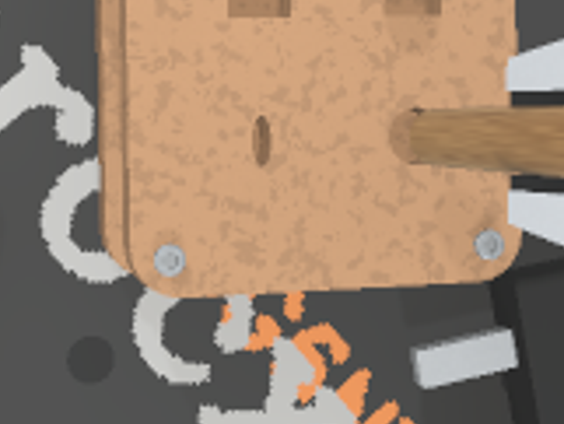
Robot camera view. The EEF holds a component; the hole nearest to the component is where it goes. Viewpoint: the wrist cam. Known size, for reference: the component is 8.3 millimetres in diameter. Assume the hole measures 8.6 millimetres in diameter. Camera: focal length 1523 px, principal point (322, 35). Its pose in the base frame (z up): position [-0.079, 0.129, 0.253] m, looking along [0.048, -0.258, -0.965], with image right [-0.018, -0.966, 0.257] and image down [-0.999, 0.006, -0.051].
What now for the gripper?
It's lined up and straight, so push it straight in.
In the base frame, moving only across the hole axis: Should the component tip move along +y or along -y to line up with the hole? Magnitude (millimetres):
0.0 mm
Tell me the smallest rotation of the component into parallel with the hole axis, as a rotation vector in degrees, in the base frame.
[0, 0, 0]
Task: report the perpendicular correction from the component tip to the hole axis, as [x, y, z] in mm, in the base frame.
[0.0, 0.0, 0.0]
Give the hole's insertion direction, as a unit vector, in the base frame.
[0.00, 0.00, -1.00]
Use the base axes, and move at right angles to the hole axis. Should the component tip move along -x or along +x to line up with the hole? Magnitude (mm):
0.0 mm
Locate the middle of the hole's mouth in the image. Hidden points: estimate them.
(416, 136)
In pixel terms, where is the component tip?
(434, 137)
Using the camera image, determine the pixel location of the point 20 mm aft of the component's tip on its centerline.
(485, 139)
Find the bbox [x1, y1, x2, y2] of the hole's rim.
[389, 107, 443, 165]
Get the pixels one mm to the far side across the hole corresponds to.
6.4
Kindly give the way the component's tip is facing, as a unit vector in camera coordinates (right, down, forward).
[-0.26, 0.05, 0.96]
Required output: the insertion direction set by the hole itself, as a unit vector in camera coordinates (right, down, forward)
[-0.26, 0.05, 0.97]
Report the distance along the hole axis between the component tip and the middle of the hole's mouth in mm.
8.2 mm
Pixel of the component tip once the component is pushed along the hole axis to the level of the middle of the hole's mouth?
(416, 136)
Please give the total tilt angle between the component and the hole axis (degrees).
0
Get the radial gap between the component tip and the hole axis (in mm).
0.0
